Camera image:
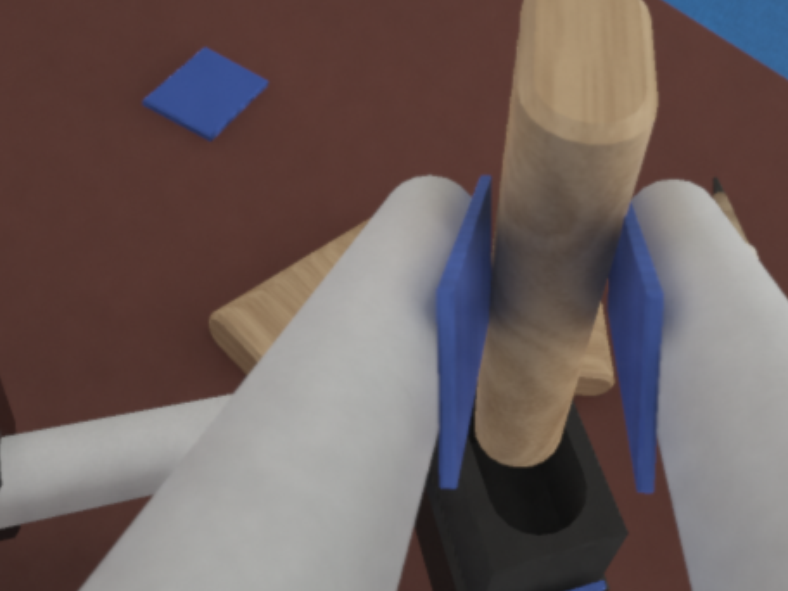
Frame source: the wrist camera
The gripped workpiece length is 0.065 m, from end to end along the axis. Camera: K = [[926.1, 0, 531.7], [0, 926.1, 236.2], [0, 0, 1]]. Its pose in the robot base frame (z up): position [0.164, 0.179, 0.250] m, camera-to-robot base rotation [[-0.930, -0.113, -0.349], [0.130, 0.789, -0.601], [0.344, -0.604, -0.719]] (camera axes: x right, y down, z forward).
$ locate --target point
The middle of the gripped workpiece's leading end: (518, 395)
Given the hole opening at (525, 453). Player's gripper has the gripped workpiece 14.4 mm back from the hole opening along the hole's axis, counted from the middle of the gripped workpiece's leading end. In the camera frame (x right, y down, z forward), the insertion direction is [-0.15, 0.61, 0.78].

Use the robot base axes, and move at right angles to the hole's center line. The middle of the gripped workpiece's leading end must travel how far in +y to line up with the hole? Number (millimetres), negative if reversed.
2.3
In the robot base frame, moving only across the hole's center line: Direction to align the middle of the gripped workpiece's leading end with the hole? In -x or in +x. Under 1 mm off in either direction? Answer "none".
-x
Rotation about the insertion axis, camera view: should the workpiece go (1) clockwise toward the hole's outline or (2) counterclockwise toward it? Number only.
2
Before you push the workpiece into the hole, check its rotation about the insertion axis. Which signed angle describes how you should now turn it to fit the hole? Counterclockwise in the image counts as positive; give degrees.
+21.3°
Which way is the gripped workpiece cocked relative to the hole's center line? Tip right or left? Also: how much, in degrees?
2.1° right
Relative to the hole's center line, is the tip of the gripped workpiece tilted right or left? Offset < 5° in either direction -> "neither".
neither
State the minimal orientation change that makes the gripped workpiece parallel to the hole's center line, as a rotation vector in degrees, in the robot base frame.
[0, -2, 0]
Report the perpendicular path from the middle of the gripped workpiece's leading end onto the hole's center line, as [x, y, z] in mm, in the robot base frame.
[-2.6, 2.3, 0.6]
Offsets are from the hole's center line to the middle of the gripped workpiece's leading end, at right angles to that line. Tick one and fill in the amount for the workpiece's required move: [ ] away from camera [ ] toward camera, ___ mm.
Toward camera, 1.1 mm
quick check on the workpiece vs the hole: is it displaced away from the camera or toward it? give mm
away from the camera, 1.1 mm
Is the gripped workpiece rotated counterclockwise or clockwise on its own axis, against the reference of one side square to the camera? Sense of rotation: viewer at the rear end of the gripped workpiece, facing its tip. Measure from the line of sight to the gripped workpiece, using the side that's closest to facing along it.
Counterclockwise
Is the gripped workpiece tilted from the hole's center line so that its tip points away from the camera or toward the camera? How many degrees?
0.8° away
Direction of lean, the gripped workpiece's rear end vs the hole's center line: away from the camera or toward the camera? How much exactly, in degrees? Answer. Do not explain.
0.8° toward
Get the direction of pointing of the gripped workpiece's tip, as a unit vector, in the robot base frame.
[-0.24, 0.00, -0.97]
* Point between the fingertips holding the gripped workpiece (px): (550, 243)
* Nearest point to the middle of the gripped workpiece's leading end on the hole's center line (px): (539, 409)
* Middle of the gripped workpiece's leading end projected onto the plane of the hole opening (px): (506, 440)
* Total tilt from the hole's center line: 2.2°
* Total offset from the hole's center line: 3.5 mm
